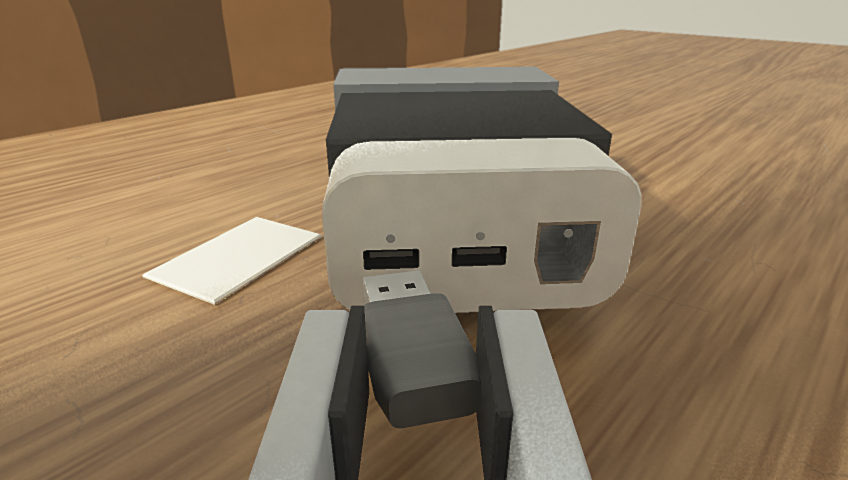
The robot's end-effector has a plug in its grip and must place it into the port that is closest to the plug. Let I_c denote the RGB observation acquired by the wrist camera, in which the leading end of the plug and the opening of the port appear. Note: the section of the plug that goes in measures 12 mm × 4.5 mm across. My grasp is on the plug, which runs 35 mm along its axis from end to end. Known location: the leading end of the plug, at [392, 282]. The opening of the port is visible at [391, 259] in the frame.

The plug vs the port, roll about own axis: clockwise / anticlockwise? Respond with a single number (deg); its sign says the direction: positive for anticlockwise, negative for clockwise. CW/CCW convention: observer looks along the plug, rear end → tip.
0

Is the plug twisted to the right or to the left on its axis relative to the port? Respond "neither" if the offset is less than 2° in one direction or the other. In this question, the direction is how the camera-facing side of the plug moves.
neither

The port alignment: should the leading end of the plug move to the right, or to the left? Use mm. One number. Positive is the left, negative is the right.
0.0

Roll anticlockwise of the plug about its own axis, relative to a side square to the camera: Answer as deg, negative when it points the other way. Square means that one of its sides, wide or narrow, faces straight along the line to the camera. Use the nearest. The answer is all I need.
-15

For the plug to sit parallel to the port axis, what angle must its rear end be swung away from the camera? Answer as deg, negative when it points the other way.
0

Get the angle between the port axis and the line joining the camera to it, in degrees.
29°

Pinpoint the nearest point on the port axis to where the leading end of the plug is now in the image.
[392, 282]

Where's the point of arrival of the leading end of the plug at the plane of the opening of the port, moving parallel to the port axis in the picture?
[391, 258]
